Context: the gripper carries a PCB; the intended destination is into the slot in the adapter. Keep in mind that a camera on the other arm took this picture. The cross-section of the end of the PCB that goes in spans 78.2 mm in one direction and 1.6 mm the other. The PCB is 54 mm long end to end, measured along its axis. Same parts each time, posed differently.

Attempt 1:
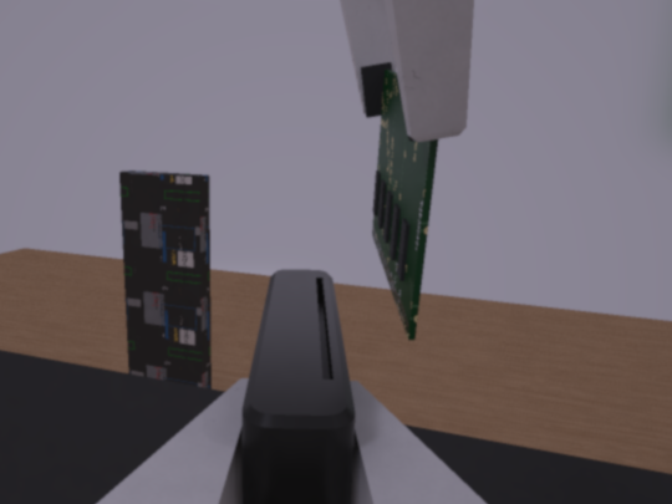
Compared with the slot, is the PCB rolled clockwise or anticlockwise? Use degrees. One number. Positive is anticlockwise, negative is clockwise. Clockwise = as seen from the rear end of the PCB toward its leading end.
0.3
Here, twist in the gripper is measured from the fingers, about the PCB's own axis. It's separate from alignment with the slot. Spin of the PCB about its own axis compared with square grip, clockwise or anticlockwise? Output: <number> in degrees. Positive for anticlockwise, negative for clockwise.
-0.3
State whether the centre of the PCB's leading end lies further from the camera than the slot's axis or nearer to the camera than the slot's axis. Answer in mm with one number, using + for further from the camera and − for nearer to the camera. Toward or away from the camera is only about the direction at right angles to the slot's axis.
16.9
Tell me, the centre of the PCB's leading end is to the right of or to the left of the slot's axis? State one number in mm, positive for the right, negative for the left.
17.7
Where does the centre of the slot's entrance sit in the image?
[322, 316]
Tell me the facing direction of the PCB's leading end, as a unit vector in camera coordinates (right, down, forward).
[-0.03, 0.92, 0.39]

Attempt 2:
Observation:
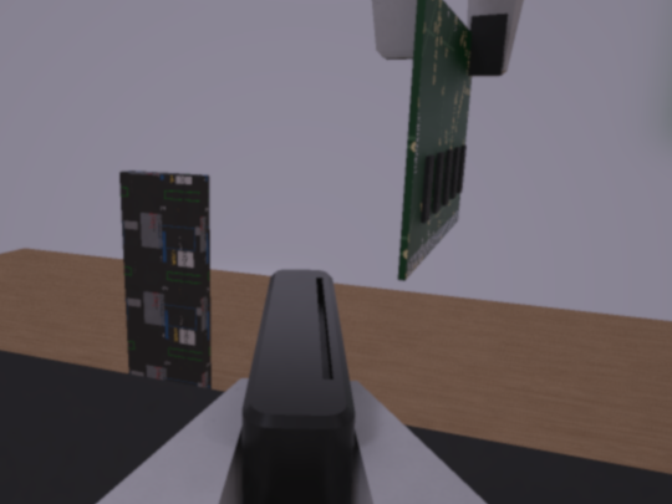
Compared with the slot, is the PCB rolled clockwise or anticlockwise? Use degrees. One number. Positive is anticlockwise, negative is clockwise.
-21.5
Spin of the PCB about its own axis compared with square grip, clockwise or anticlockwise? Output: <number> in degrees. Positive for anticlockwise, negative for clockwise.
10.8
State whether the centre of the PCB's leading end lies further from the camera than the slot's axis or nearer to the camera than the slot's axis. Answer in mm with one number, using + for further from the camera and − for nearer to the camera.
4.5
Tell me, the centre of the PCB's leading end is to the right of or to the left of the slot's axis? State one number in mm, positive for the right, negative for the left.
28.1
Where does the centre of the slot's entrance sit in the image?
[322, 316]
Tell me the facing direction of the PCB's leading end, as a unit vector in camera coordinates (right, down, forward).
[-0.02, 0.96, 0.28]

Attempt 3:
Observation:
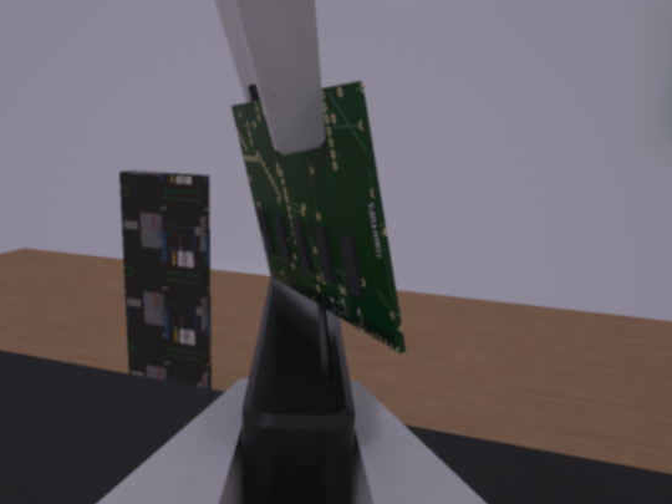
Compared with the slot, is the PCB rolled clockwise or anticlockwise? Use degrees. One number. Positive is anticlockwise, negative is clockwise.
23.5
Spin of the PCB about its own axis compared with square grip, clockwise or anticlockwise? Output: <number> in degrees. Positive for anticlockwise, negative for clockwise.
14.4
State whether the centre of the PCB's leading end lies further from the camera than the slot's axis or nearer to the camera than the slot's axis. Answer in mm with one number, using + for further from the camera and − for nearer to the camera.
0.1
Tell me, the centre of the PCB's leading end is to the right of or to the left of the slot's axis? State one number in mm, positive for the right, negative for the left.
0.1
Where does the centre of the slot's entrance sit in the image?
[322, 316]
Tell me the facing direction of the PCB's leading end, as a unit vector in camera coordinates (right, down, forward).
[0.20, 0.93, 0.31]

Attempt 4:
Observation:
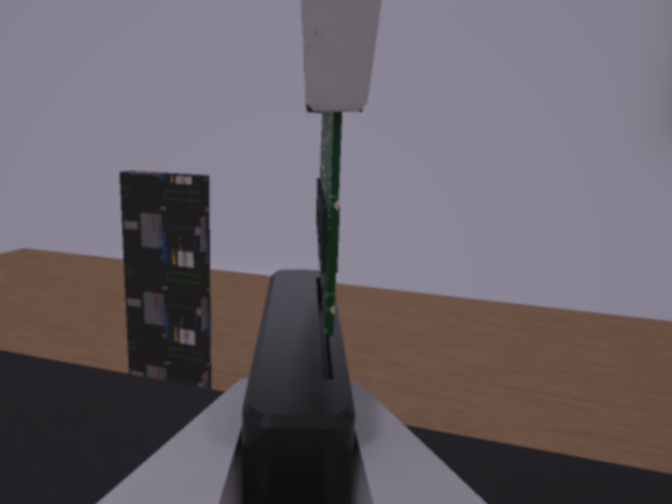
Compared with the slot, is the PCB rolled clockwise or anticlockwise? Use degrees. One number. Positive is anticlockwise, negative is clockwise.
0.0
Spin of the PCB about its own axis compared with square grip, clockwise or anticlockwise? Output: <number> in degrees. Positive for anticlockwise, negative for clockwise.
0.0
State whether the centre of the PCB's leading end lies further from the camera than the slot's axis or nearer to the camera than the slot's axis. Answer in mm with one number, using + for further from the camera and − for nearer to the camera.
0.0
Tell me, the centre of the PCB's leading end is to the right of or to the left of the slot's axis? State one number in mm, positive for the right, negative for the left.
0.0
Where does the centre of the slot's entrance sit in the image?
[322, 316]
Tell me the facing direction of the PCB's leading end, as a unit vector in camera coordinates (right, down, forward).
[-0.02, 0.96, 0.28]

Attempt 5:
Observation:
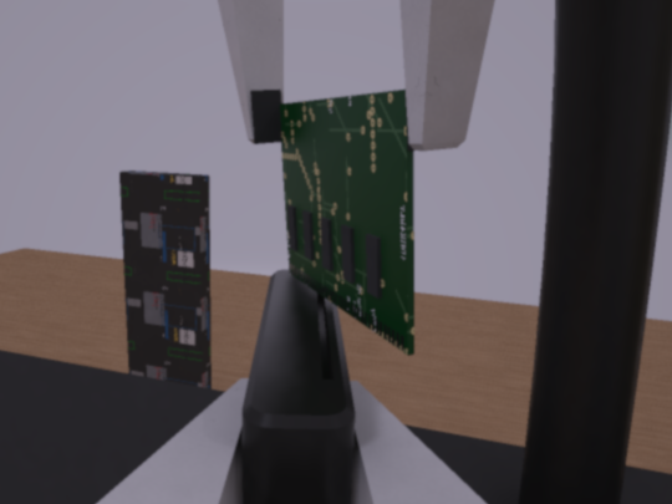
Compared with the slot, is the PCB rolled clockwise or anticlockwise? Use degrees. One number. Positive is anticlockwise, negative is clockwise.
20.5
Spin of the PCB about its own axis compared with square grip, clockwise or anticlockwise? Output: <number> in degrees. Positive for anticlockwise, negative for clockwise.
-6.8
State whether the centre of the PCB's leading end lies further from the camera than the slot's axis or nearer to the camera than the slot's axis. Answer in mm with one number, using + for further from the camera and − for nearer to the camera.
5.0
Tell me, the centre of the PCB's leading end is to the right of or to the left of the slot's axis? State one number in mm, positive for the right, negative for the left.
4.1
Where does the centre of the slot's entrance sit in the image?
[322, 316]
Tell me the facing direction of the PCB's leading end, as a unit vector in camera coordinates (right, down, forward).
[0.06, 0.96, 0.28]

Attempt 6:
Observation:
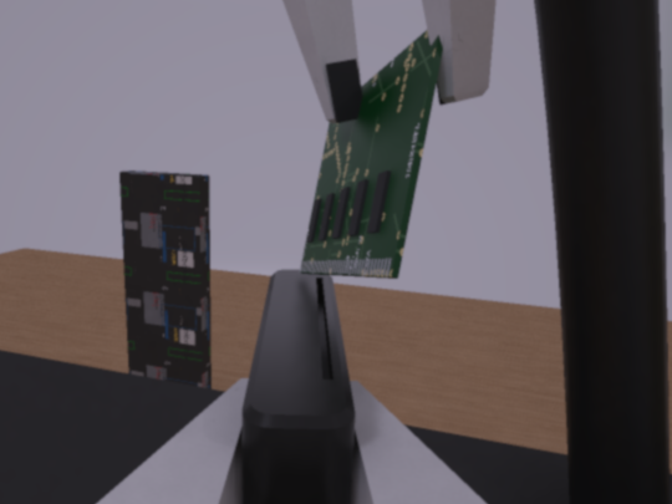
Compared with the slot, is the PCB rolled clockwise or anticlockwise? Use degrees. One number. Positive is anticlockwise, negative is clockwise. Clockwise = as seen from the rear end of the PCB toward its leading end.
12.7
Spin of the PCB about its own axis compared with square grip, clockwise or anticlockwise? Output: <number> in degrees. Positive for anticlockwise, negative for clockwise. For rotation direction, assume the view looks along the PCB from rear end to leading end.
-17.4
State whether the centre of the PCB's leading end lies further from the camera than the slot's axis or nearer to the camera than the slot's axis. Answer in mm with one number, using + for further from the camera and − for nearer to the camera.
2.9
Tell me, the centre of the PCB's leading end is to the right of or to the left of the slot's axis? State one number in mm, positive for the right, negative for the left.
3.4
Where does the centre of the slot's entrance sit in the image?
[322, 316]
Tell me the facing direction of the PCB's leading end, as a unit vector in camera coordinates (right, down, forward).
[-0.19, 0.98, -0.01]

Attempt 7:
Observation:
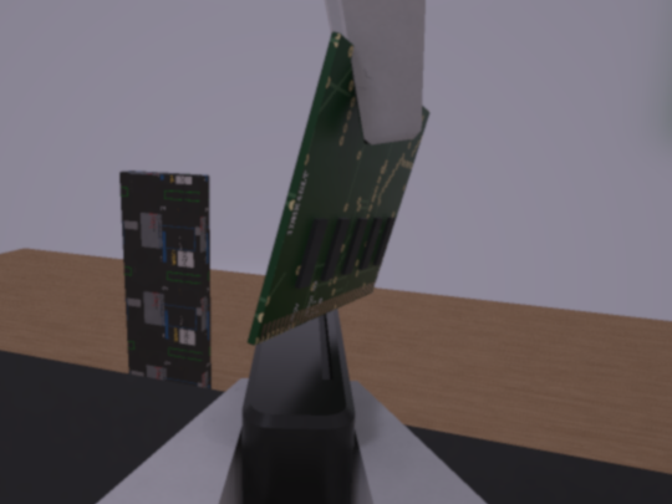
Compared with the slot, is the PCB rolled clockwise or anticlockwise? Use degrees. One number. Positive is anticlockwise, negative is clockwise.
-23.4
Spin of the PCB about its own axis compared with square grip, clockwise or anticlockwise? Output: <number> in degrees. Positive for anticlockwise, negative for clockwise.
-24.3
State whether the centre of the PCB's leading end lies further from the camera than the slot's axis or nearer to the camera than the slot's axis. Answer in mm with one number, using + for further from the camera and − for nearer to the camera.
-15.0
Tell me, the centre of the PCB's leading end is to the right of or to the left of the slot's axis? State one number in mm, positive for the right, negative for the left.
0.6
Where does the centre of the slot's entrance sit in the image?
[322, 316]
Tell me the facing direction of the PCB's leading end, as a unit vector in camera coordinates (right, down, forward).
[-0.27, 0.94, 0.23]

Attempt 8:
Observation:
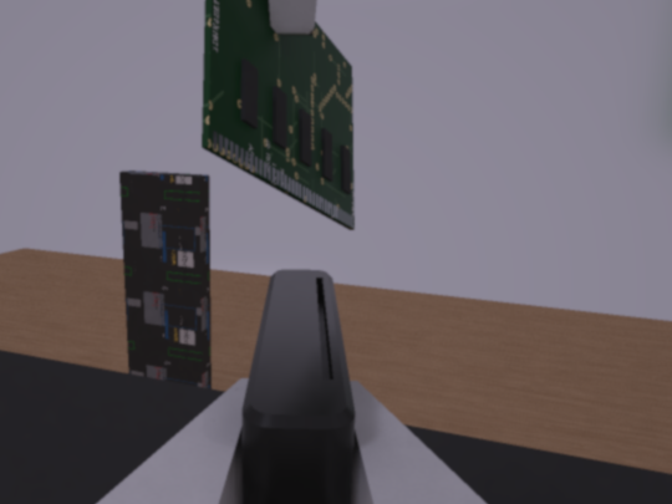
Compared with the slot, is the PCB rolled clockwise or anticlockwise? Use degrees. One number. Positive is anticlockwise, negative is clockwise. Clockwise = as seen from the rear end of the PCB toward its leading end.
-26.2
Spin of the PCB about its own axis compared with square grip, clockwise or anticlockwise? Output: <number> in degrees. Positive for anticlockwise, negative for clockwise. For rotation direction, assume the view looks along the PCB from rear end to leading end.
-25.9
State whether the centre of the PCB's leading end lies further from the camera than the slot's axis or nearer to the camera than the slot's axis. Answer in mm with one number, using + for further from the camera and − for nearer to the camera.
0.3
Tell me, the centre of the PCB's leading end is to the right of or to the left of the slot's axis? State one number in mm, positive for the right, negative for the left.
-7.9
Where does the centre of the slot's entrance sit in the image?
[322, 316]
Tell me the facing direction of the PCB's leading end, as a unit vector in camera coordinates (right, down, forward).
[0.00, 0.99, -0.14]
